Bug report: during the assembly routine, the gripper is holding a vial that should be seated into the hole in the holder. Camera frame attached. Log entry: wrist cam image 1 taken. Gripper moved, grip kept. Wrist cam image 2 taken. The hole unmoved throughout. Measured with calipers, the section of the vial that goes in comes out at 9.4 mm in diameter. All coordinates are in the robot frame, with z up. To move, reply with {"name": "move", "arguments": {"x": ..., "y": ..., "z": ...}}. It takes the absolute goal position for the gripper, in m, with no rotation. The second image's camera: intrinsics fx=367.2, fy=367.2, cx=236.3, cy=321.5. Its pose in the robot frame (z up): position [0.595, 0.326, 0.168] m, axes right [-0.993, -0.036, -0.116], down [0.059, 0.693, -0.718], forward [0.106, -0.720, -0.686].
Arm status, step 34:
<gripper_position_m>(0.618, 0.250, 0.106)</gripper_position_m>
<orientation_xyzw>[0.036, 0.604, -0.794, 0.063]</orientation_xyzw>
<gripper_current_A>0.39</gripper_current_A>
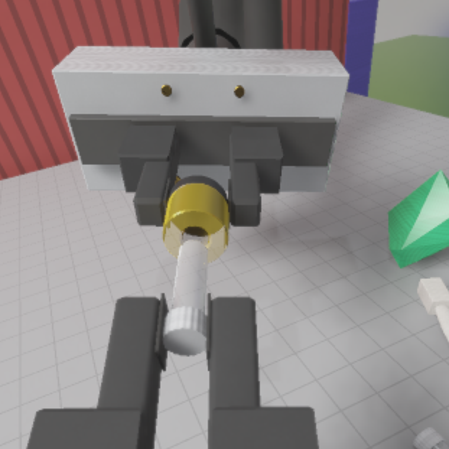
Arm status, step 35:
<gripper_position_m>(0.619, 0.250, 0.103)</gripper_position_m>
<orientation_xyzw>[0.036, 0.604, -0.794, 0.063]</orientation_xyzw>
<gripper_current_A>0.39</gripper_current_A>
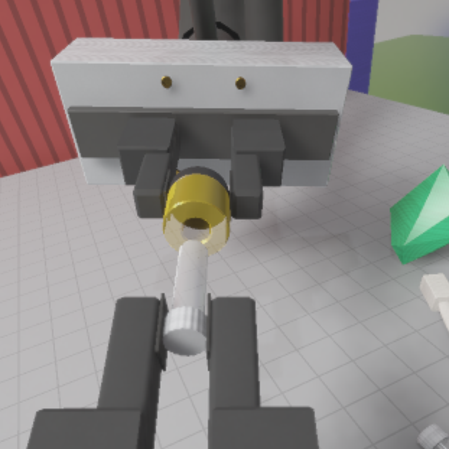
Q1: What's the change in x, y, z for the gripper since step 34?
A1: (0.001, 0.000, -0.003)
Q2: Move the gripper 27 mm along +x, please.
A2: {"name": "move", "arguments": {"x": 0.646, "y": 0.250, "z": 0.103}}
